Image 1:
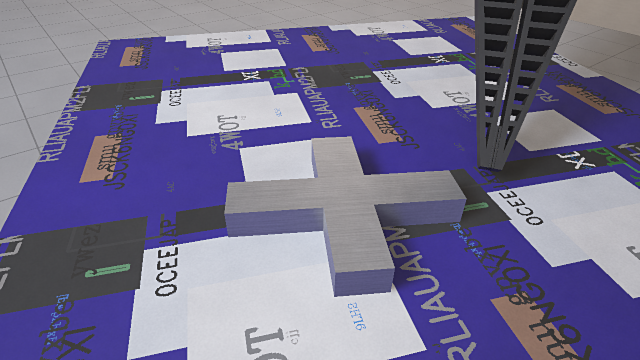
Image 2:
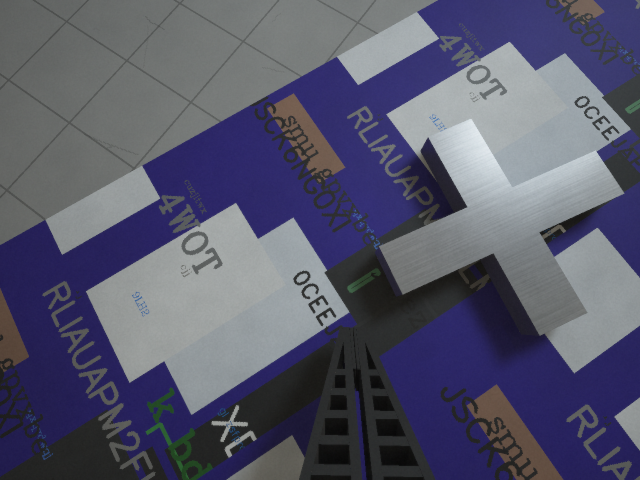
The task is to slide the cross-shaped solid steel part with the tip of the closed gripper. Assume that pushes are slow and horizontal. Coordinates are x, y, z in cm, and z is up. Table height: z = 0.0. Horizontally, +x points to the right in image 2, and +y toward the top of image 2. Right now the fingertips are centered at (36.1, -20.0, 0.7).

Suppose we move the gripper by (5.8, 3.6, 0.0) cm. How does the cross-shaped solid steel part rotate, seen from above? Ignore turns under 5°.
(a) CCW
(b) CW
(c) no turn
c
